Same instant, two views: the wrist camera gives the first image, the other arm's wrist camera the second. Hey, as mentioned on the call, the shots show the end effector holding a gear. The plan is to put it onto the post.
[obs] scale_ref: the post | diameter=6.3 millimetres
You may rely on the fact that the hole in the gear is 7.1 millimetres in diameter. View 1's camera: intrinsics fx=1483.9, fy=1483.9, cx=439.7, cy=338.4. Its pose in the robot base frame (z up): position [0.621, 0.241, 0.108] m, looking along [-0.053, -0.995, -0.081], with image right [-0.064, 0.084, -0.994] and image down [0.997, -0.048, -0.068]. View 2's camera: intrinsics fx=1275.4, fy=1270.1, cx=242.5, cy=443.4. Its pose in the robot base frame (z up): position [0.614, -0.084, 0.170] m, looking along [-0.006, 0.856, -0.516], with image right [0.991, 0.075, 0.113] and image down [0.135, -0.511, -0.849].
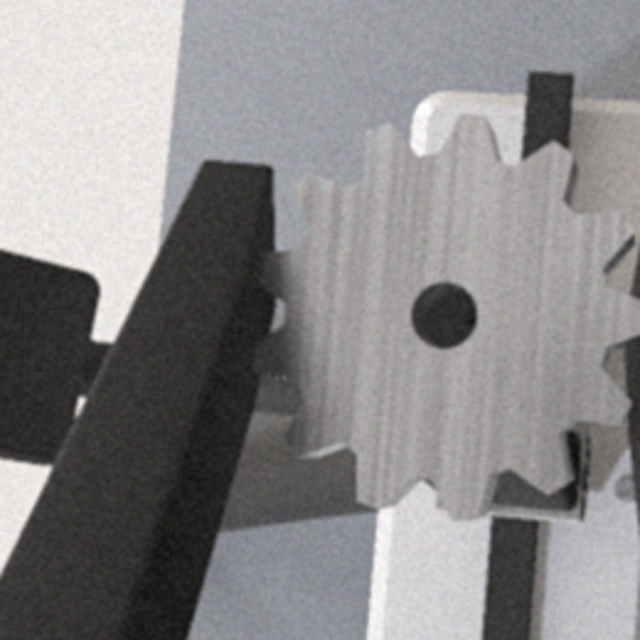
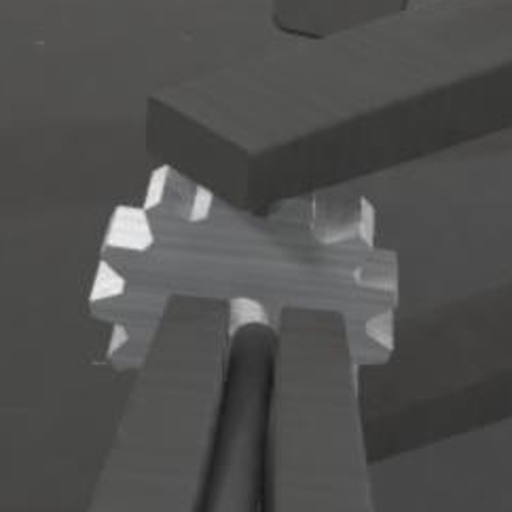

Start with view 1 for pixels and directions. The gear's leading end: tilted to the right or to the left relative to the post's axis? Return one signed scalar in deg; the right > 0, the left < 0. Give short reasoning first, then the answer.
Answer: Leading end at (456, 322)
10 mm back along its center line: (443, 314)
If it were straight, that would be at (457, 316)
The difference has a component of 14.3 px to the left
At about 9.58 px/mm, that's 14.3 / 9.58 = 1.5 mm
Its back end leans asin(1.5 / 10) = 9° that way, so its leading end points to the right
Answer: 9
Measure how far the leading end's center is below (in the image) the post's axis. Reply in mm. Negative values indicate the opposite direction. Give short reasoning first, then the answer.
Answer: Leading end at (456, 322), post at (453, 344)
Gap along the axis ≈ 6.0 mm
Pushed straight on, it lands at (456, 325)
Its miss has a component of 18.8 px toward the top of the picture
Scale that way ≈ 8.68 px/mm
Offset = 18.8 / 8.68 = 2.2 mm
Answer: -2.2
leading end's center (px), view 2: (242, 318)
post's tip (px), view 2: (255, 341)
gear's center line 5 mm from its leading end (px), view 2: (245, 296)
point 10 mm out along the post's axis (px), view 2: (260, 305)
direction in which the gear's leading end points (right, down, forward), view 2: [-0.09, 0.70, -0.71]
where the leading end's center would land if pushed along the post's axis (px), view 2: (238, 340)
